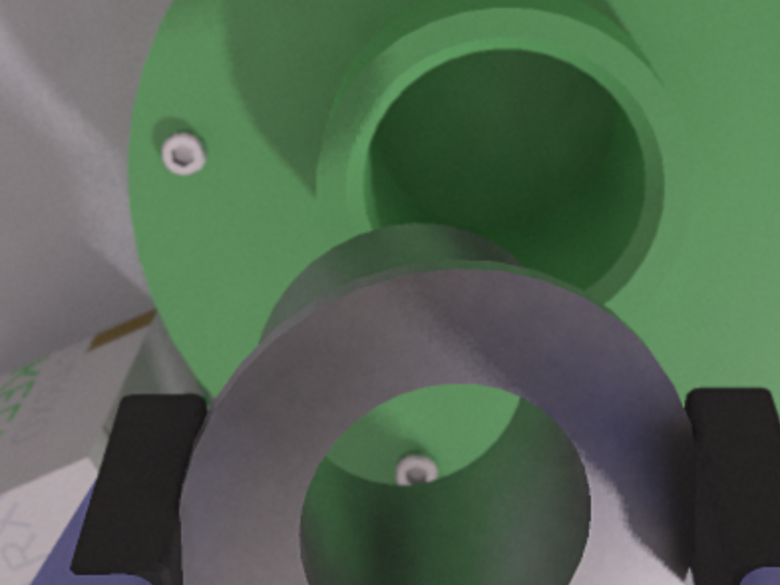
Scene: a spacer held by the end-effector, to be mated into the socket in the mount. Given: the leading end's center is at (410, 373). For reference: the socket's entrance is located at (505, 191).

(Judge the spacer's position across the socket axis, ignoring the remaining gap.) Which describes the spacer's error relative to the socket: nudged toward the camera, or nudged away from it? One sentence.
It's nudged away from the camera.

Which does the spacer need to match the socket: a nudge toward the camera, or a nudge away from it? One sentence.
It needs a nudge toward the camera.

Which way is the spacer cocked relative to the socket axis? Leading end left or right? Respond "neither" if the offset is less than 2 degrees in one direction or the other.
left

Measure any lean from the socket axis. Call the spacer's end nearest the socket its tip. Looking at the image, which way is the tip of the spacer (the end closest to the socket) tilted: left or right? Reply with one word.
left

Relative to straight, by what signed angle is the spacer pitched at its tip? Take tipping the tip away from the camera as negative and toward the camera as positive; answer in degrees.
-4°

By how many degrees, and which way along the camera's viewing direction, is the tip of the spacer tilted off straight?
4° away from the camera

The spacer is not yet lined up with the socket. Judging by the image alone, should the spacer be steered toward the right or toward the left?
Toward the right

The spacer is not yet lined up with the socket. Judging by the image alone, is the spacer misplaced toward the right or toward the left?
Toward the left
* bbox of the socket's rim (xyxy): [362, 53, 647, 323]
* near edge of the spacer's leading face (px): (402, 224)
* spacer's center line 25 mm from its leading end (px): (446, 517)
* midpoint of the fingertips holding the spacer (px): (446, 444)
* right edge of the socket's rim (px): (648, 185)
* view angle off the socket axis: 23 degrees
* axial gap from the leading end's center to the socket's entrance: 23 mm
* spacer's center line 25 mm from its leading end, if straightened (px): (403, 538)
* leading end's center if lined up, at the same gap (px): (517, 278)
